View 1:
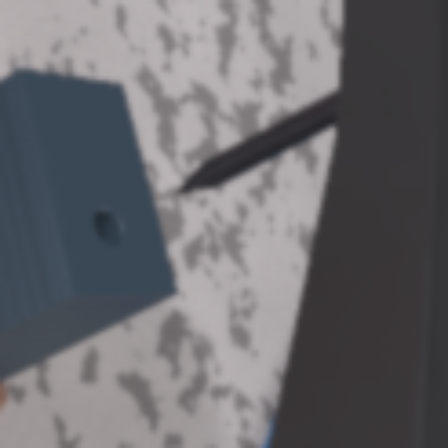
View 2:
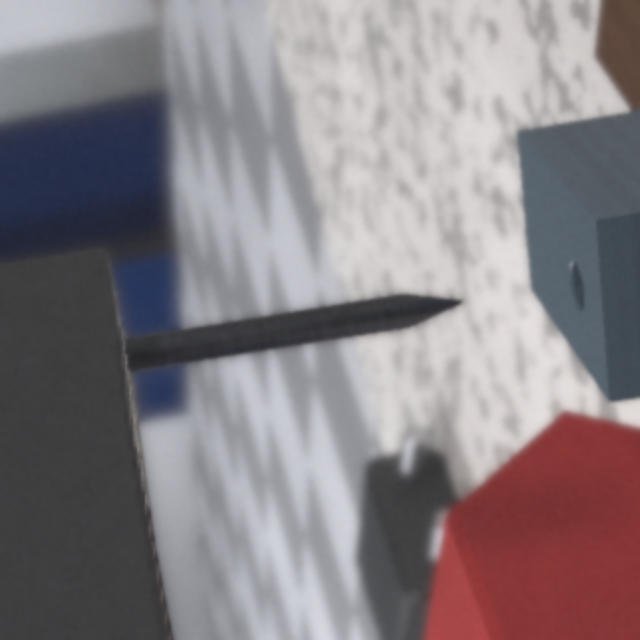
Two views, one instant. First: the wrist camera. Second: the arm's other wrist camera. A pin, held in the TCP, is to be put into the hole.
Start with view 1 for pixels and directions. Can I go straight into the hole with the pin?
Yes. It's lined up and straight, so push it straight in.
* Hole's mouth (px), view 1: [109, 226]
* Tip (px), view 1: [177, 192]
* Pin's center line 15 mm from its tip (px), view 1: [286, 133]
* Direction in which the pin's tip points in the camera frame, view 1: [-0.81, 0.45, 0.38]
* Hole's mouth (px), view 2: [577, 285]
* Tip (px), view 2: [463, 301]
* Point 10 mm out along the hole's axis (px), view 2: [459, 304]
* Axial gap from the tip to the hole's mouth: 10 mm
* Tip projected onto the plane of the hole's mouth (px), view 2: [577, 283]
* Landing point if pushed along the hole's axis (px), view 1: [111, 228]

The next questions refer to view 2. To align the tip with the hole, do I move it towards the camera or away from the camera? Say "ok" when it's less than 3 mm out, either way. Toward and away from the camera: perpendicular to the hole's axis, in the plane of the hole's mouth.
ok
